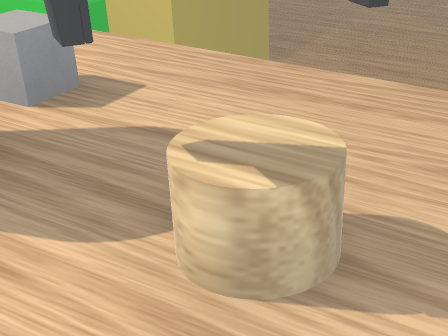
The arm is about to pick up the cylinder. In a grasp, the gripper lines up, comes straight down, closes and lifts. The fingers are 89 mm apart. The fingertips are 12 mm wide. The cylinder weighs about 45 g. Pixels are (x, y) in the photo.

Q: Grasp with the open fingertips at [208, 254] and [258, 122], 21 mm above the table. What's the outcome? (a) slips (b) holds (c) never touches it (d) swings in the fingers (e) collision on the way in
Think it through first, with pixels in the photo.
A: Way in: clear.
The fingers overlap it by 14 mm from their tips.
Width at the pads: 51 mm
Once gripped, the pads press on it about 5° from head-on.
Weight: about 45 g
Center of mass: [257, 200], 7 mm horizontally from the middle of where it's gripped
The pads can hold that.
Answer: b
